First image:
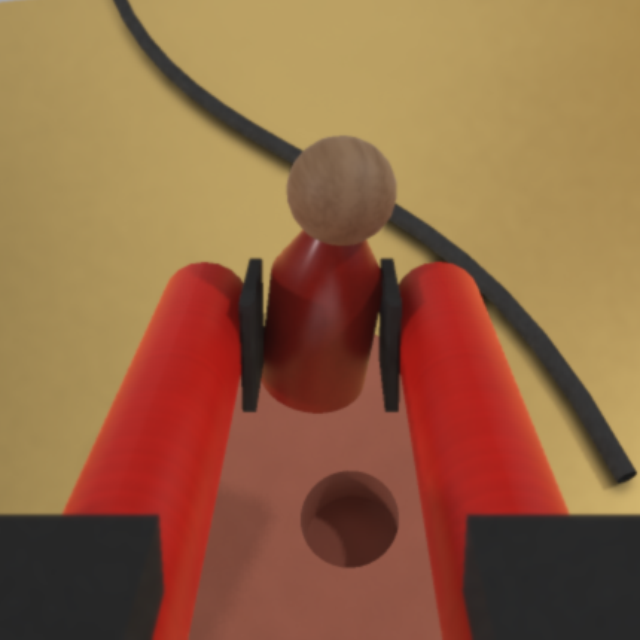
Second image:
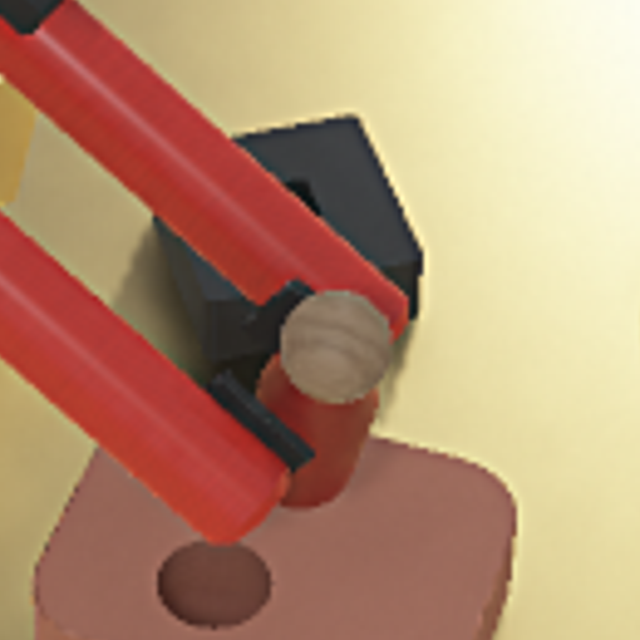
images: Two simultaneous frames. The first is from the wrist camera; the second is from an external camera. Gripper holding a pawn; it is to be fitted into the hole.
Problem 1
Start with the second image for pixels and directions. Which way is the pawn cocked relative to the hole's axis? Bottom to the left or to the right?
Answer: left
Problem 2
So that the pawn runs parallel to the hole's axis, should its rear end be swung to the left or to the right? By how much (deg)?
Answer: left, 8°
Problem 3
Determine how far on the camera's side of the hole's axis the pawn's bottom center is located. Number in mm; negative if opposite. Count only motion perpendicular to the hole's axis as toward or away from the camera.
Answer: 1.6
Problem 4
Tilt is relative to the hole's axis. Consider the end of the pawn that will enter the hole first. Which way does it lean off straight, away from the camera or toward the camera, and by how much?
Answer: Away from the camera, 17°
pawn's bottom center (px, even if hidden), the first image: (312, 375)
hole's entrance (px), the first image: (349, 517)
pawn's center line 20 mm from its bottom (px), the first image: (327, 277)
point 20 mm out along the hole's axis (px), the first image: (343, 469)
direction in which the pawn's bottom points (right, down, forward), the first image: [-0.13, 0.82, 0.56]
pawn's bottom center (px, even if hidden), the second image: (296, 457)
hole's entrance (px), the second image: (214, 583)
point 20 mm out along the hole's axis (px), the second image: (214, 495)
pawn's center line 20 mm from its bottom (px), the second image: (318, 396)
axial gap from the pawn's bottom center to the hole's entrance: 30.6 mm
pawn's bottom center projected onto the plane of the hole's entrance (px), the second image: (292, 592)
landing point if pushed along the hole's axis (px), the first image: (324, 459)
